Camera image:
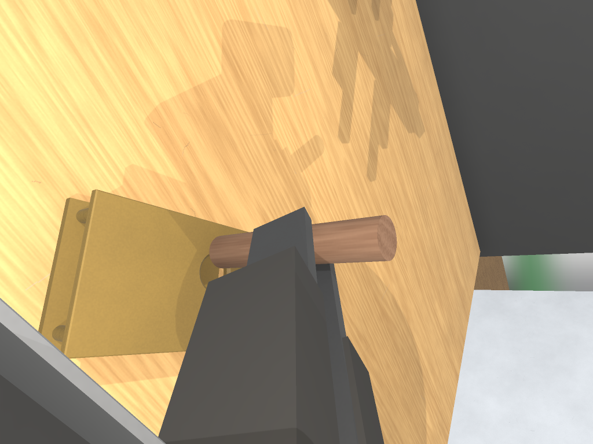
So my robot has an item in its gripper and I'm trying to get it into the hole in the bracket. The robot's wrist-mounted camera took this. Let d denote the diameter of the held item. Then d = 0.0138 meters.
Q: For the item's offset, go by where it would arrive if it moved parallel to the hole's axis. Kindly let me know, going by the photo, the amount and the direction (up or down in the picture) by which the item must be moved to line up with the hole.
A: Down, 8.2 mm

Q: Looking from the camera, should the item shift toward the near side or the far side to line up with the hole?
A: Near side

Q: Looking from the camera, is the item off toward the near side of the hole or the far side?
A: Far side
